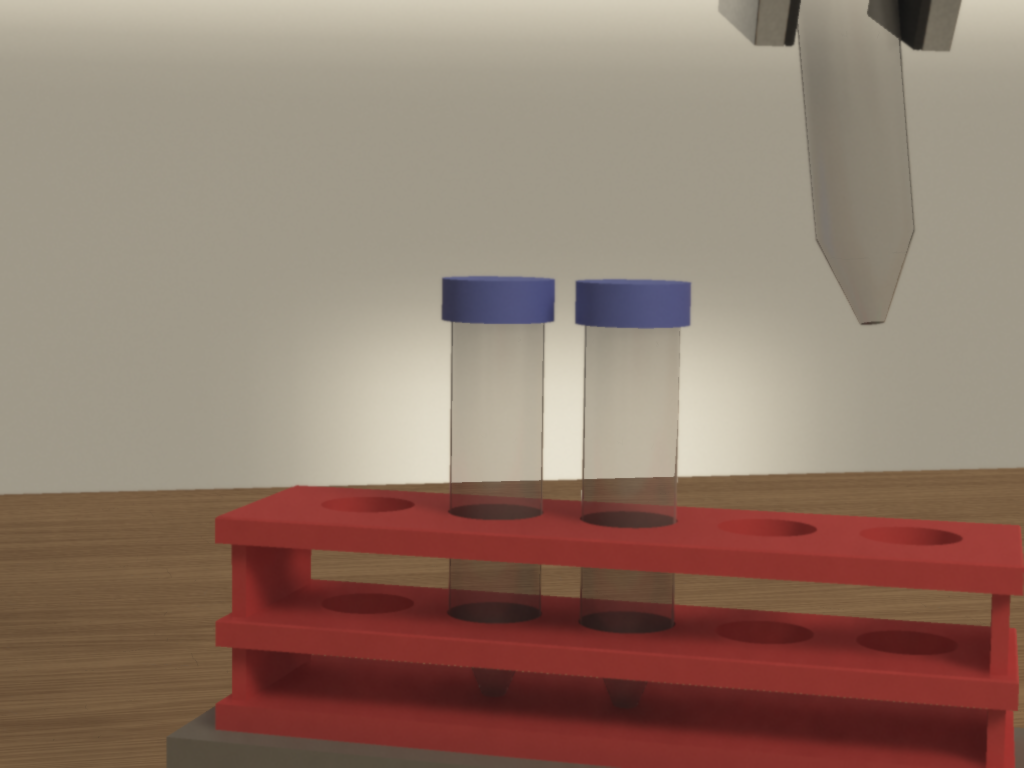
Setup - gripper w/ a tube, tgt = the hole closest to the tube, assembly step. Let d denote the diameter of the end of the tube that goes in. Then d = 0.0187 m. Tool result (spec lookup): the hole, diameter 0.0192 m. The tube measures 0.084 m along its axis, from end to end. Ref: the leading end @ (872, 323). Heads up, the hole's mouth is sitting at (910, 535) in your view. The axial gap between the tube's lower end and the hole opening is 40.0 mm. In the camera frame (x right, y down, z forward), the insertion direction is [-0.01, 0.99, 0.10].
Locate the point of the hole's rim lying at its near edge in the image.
(911, 545)

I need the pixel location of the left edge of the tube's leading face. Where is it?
(859, 324)

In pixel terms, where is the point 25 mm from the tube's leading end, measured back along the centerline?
(861, 191)

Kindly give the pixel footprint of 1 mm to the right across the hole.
5.4

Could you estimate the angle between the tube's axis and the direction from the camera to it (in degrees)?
83

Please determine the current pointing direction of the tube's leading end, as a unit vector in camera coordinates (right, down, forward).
[0.11, 0.98, 0.14]

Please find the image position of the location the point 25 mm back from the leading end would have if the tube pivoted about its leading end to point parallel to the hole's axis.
(876, 190)

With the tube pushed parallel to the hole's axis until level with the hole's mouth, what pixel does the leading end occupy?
(865, 531)

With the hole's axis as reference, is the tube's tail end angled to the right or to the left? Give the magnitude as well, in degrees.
6° left

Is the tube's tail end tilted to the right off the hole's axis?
No

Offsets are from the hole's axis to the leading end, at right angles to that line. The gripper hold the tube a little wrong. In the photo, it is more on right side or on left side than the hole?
Left side

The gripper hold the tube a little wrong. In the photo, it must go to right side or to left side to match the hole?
Right side

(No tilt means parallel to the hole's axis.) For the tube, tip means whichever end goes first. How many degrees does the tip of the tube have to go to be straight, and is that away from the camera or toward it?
4°, toward the camera

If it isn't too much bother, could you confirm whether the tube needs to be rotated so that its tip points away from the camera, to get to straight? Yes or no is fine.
No

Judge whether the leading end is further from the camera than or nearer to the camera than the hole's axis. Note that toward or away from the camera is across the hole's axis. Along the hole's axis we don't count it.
Further

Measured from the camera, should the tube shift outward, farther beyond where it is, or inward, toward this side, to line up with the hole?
Inward

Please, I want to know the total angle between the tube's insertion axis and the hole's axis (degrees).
7
